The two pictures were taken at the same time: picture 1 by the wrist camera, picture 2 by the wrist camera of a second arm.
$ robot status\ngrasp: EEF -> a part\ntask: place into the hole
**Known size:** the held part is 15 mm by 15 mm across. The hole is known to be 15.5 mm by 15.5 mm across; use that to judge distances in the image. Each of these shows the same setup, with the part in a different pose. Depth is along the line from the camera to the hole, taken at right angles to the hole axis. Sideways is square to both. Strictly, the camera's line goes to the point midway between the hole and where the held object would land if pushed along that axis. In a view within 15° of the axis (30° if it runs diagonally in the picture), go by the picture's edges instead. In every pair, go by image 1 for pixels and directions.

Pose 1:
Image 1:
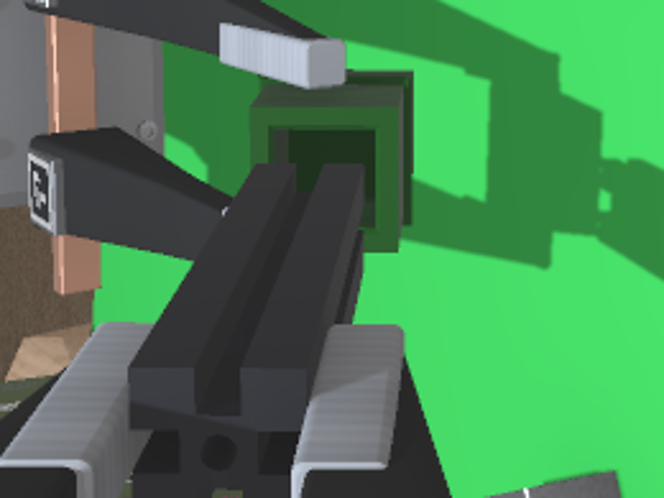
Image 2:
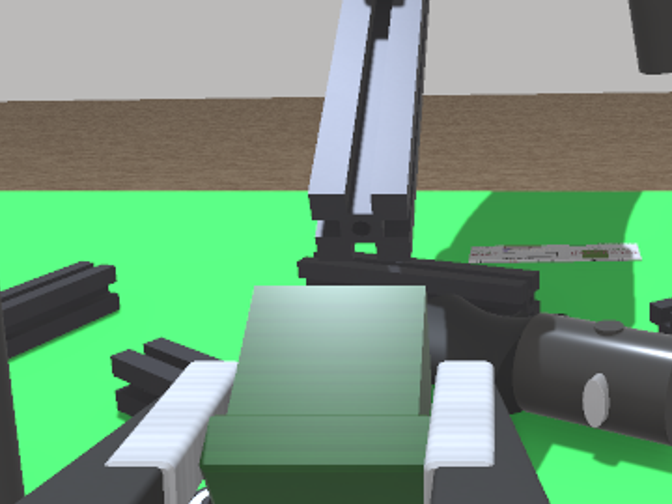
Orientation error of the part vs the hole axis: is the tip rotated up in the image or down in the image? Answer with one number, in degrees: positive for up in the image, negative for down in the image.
0
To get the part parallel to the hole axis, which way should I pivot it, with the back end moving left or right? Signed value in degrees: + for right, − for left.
0
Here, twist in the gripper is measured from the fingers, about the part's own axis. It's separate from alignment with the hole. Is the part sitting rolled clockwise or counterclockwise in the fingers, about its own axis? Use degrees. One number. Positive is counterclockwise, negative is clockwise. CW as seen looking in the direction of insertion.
0
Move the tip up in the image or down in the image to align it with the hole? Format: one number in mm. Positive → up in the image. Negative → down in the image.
0
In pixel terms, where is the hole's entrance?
[324, 180]

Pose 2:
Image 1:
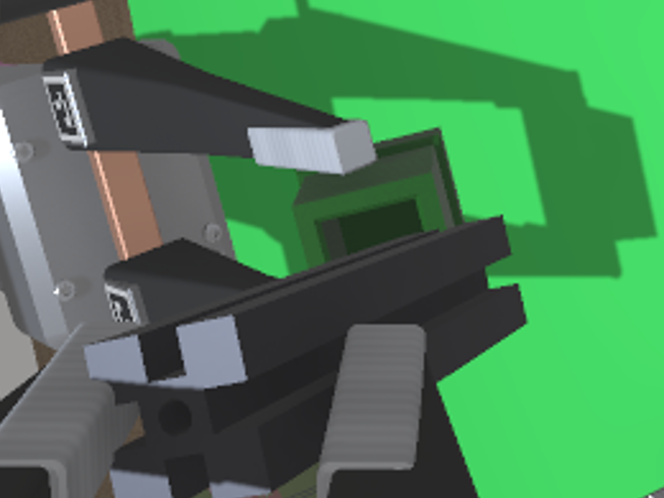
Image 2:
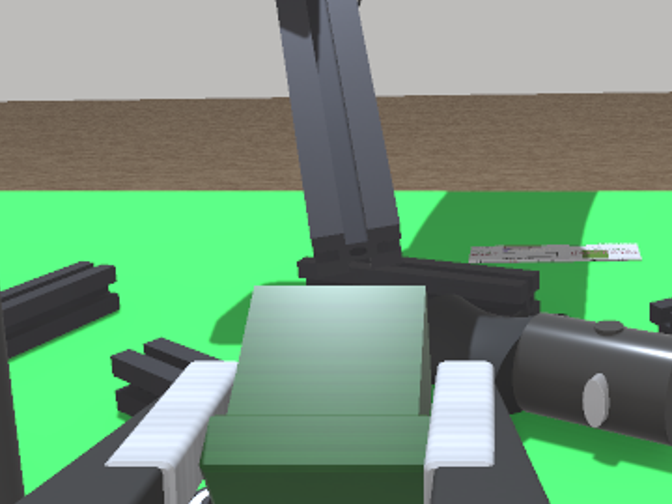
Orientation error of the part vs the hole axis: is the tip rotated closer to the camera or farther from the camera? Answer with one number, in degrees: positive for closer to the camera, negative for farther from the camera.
-7
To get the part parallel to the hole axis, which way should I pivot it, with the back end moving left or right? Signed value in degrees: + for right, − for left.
+19
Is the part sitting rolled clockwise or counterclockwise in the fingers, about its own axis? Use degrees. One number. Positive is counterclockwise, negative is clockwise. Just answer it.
+14
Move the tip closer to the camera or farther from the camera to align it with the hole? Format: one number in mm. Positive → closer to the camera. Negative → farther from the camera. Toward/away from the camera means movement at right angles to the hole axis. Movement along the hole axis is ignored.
-7
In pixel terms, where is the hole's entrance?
[379, 257]

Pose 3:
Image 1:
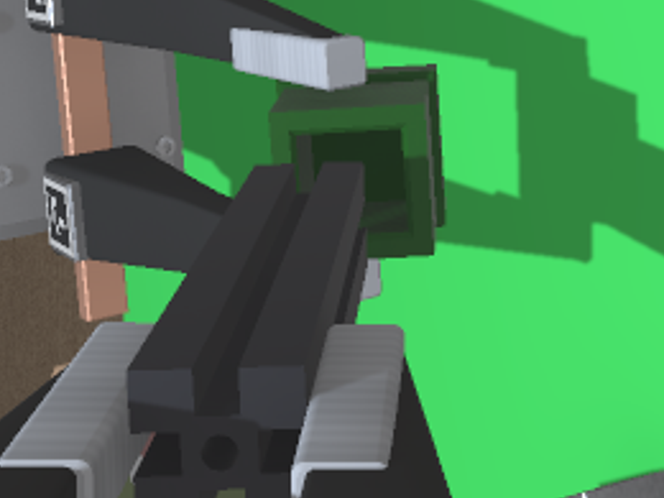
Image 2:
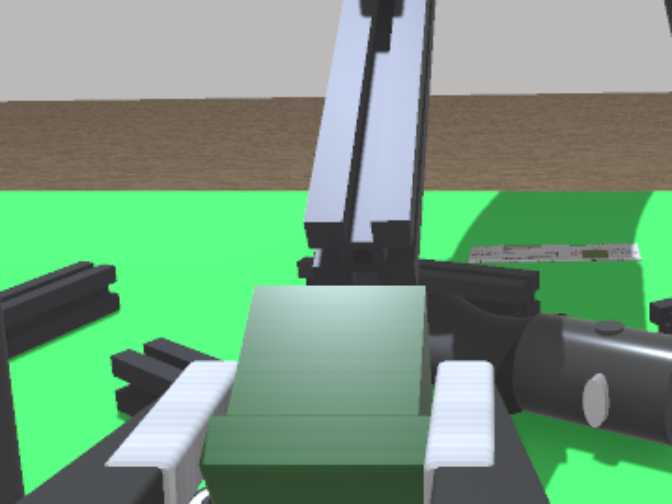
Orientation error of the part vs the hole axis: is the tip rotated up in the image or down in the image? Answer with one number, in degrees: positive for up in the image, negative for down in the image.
0
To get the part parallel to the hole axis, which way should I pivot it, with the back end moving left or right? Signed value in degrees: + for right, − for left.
0
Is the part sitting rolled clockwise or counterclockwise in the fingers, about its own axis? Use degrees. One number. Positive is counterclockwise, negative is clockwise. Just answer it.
+2
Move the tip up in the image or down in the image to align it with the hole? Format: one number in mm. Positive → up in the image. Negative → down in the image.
+2
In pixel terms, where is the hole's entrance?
[351, 184]

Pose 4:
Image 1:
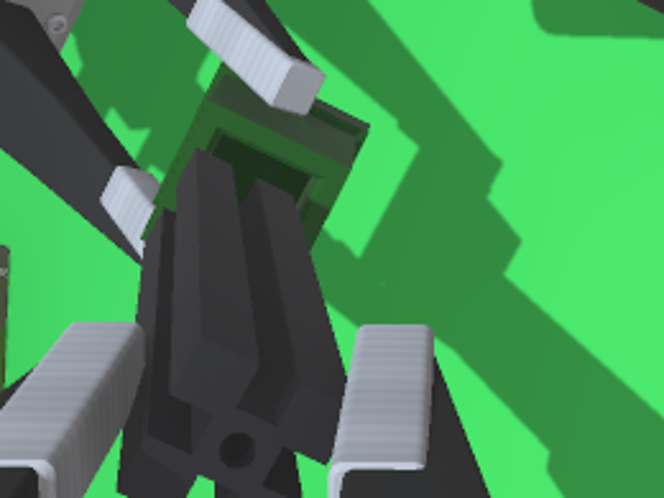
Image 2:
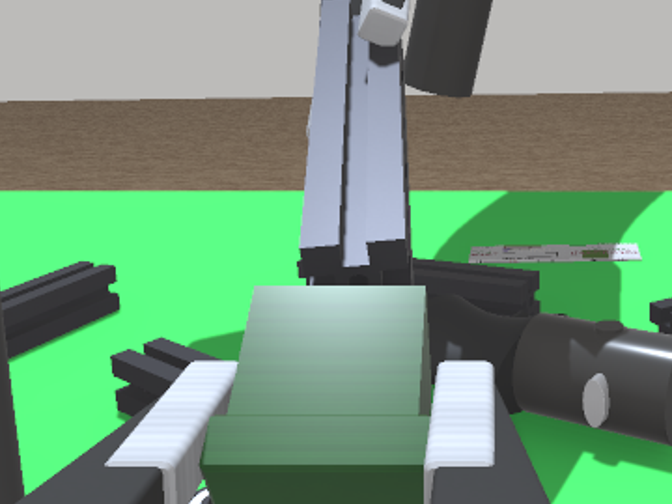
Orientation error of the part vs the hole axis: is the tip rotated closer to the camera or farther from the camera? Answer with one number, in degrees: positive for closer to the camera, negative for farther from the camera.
-4
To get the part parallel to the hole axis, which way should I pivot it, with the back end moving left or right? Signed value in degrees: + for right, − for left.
-7
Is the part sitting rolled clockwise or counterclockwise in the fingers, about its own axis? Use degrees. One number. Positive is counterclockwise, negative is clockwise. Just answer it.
-29
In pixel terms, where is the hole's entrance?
[245, 204]
